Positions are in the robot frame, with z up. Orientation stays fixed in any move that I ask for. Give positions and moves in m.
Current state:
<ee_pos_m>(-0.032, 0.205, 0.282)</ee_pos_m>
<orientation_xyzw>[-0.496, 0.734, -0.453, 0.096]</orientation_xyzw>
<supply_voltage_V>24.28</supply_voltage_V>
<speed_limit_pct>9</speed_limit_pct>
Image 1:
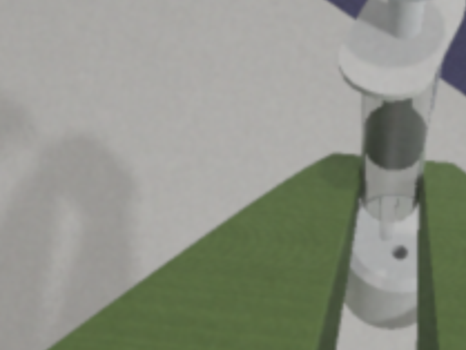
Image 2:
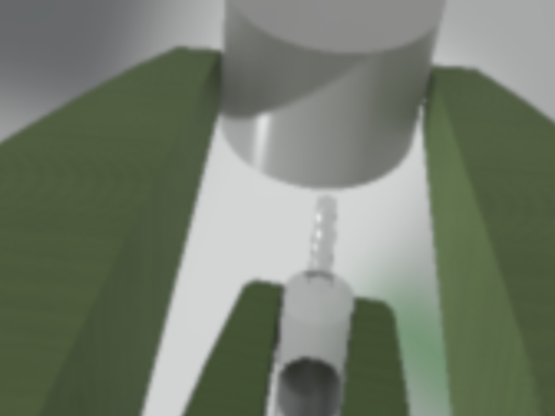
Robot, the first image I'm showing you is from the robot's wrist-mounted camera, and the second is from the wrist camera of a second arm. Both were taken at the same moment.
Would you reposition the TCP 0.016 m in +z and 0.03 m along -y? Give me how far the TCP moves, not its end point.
(0.000, -0.030, 0.016)
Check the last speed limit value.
9%
